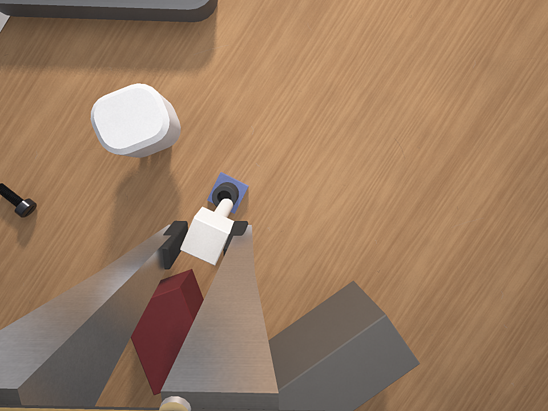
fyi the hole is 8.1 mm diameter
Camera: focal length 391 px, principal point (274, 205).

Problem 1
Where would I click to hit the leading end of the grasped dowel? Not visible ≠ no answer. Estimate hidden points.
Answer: (226, 204)

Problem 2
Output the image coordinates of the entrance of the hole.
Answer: (224, 197)

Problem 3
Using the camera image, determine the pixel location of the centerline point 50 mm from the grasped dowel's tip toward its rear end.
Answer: (209, 233)

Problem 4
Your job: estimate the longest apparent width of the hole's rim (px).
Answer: 14 px

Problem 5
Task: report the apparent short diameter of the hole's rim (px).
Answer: 14 px

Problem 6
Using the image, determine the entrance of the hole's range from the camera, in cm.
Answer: 22.5 cm

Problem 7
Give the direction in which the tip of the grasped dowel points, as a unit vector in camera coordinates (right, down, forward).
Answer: [0.04, -0.26, 0.96]

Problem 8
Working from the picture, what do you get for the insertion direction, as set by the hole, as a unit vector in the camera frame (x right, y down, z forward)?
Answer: [0.01, -0.19, 0.98]

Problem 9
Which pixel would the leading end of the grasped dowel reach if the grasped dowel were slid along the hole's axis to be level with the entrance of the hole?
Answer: (227, 203)

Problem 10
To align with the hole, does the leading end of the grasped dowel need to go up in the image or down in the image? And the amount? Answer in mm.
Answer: up, 4 mm

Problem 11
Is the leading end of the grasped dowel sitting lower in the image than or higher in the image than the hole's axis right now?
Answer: lower

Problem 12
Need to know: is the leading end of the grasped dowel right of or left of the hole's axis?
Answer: right

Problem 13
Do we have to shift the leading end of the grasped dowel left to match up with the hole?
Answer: yes

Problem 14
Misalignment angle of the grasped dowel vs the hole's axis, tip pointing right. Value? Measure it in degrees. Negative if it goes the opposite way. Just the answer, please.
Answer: 2

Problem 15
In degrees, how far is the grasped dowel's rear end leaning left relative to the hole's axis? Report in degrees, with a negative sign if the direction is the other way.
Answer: 2

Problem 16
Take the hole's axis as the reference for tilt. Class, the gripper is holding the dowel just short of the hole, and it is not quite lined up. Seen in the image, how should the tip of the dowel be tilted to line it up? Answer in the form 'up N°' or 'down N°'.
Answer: down 4°

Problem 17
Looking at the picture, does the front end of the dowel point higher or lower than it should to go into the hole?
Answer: higher
